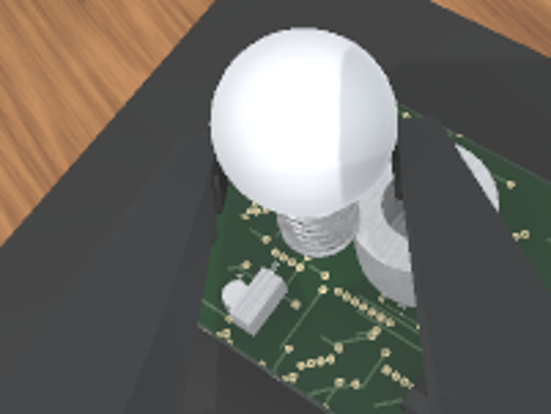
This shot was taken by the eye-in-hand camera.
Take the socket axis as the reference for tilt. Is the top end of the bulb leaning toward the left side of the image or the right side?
Right side
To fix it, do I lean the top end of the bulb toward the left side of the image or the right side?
Left side
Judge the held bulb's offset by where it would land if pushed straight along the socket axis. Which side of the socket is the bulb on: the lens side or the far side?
the lens side
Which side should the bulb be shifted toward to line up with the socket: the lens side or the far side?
the far side
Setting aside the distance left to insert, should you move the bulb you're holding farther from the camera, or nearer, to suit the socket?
Farther
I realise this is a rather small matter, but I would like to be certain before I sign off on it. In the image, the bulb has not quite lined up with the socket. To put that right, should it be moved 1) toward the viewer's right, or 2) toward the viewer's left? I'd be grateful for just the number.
1
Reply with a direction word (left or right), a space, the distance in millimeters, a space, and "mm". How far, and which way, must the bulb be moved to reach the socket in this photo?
right 15.5 mm
